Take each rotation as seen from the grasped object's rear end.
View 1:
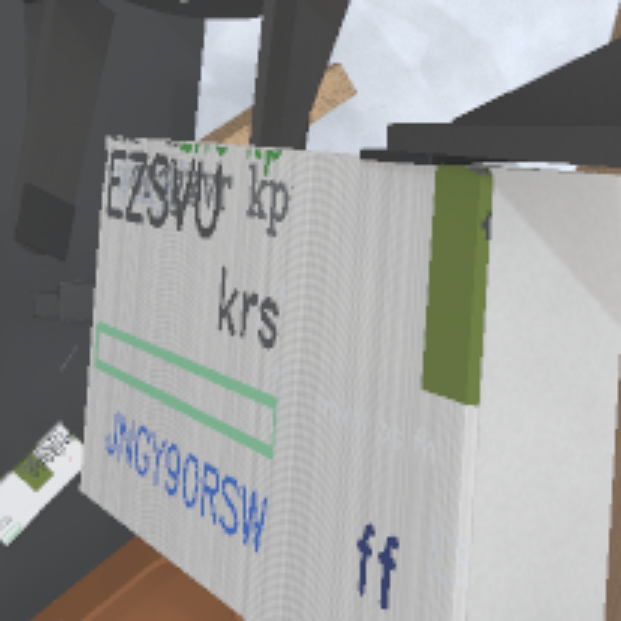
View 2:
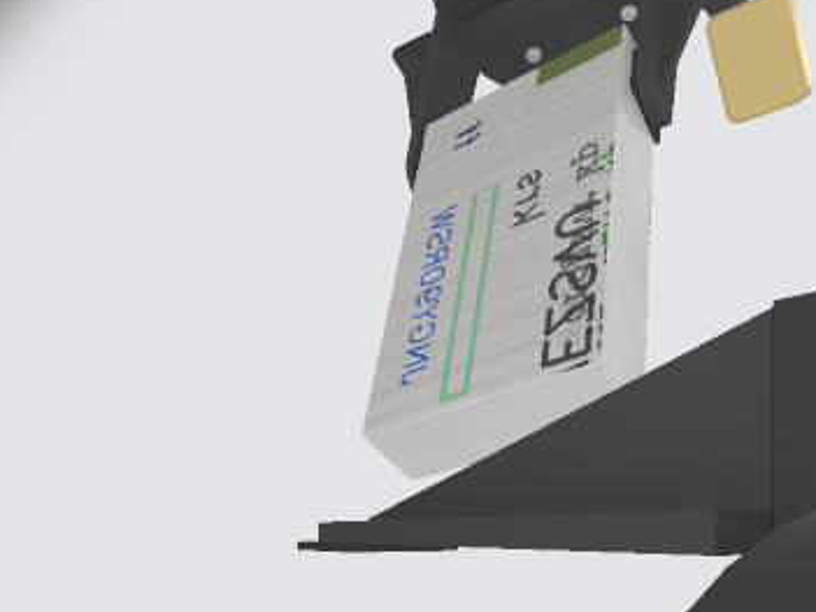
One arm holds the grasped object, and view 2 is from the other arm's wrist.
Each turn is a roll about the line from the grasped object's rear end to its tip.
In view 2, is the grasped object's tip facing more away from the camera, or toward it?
toward
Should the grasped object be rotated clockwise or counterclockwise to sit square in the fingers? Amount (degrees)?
4 deg counterclockwise
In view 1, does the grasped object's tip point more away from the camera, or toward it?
away
